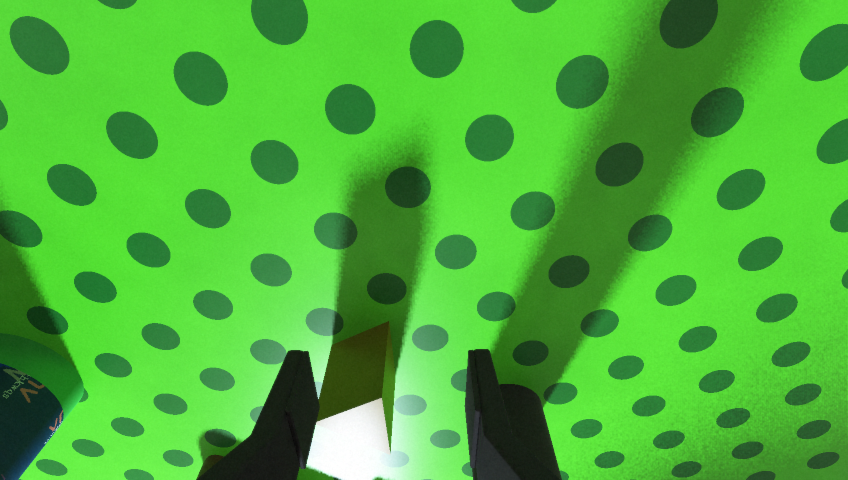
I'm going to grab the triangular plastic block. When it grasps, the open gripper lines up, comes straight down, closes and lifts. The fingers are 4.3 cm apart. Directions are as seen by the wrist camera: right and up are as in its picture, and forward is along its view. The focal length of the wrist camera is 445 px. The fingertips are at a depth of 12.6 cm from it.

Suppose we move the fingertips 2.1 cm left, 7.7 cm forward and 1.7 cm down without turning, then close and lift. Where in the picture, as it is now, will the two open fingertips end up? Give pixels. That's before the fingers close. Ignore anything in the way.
[311, 363] and [405, 362]

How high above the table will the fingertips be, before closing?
0.7 cm

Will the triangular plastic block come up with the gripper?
Yes.

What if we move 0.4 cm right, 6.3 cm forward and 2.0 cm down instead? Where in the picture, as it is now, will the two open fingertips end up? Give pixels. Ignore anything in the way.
[361, 379] and [462, 378]
